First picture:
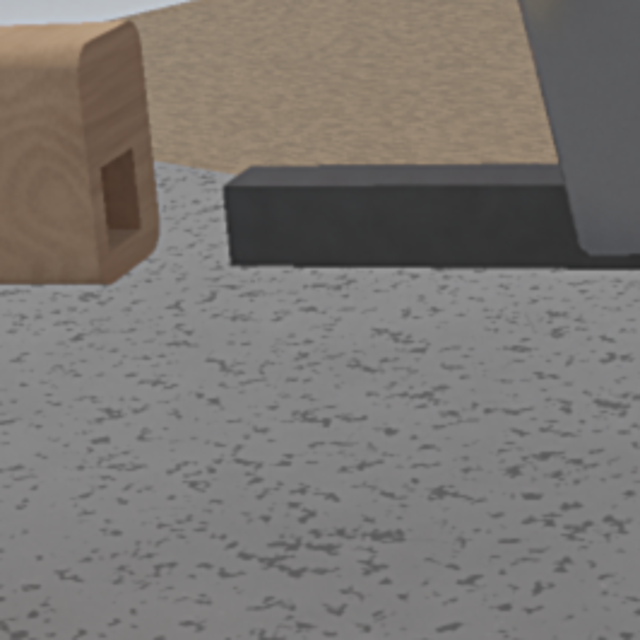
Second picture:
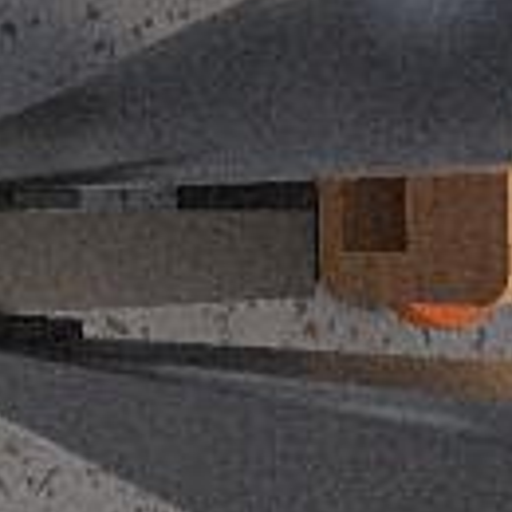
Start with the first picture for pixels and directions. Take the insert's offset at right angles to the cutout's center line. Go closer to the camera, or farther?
Closer.

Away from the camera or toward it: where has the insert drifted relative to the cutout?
Away from it

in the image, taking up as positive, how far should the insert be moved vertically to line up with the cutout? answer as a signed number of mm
+3 mm

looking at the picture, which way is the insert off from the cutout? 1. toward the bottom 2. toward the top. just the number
1

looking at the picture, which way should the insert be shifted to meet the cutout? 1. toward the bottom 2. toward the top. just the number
2
